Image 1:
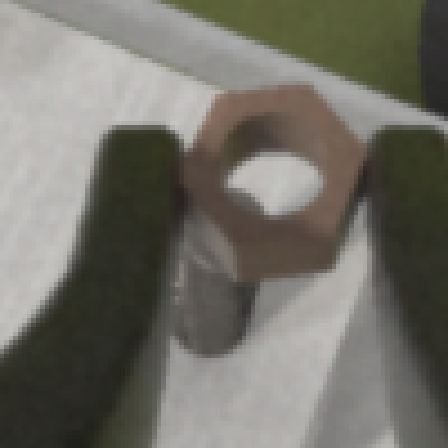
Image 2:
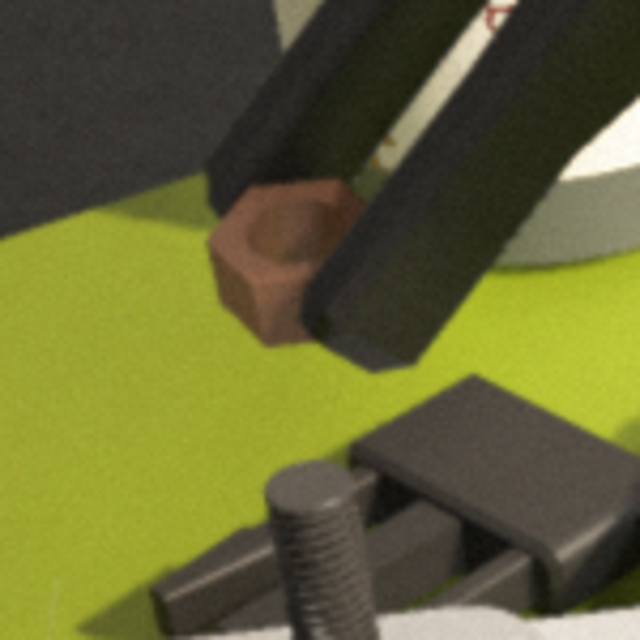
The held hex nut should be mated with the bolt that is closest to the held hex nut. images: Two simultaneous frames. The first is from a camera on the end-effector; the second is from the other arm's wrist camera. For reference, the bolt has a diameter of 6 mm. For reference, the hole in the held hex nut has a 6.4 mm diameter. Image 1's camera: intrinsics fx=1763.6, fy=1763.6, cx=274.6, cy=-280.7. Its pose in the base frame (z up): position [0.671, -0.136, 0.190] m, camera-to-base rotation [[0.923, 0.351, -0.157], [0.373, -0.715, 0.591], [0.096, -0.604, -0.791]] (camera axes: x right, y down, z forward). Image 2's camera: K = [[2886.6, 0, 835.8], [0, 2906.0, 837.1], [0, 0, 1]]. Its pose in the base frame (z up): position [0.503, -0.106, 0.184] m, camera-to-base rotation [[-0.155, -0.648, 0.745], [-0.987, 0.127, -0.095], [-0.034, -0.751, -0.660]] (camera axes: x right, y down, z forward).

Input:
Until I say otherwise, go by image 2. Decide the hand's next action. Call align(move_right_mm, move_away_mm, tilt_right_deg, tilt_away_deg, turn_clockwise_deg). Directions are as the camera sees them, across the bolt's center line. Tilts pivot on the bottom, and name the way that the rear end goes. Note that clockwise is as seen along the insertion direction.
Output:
align(-2.2, -2.8, 1, 8, 0)
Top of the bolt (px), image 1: (227, 227)
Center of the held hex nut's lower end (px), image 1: (275, 202)
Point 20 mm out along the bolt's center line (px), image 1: (253, 94)
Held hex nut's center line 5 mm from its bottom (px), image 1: (272, 163)
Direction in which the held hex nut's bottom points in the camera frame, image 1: [0.03, 0.65, 0.76]
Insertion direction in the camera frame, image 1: [-0.10, 0.60, 0.79]
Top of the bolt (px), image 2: (307, 483)
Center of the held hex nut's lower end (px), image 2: (309, 297)
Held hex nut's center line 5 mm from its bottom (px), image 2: (296, 232)
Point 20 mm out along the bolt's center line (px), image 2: (256, 205)
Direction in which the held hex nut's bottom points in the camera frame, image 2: [0.02, 0.65, 0.76]
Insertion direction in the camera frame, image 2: [0.03, 0.75, 0.66]
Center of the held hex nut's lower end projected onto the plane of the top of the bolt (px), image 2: (336, 454)
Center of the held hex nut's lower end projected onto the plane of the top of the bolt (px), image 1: (258, 273)
